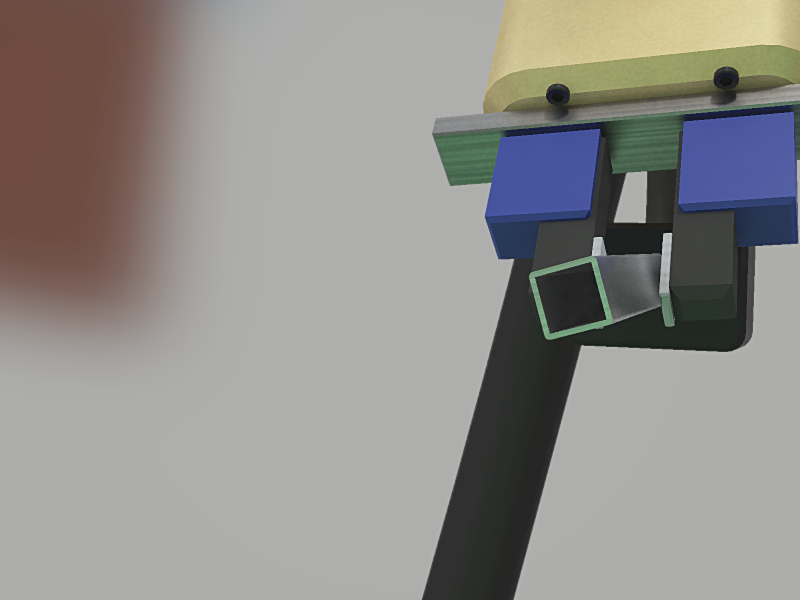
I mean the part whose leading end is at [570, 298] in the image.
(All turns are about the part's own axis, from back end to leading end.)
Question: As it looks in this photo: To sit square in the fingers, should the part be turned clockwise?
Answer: yes

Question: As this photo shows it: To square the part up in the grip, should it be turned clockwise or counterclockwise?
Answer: clockwise

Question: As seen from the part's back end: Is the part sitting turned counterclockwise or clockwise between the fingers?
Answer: clockwise
